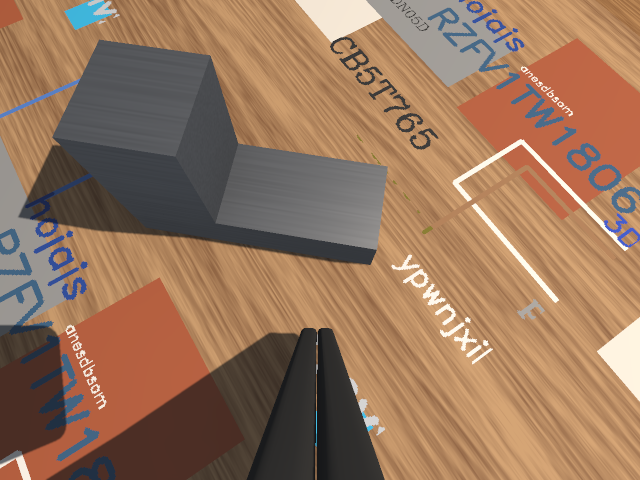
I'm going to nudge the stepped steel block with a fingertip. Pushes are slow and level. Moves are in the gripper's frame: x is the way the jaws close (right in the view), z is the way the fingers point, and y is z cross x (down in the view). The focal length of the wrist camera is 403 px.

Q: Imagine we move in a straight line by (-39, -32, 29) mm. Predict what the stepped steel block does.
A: It slides, and turns clockwise by about 10° (seen from above).

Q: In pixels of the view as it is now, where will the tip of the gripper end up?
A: (190, 198)

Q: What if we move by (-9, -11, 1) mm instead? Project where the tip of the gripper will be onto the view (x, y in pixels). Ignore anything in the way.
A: (283, 308)

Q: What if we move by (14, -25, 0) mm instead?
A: (374, 258)
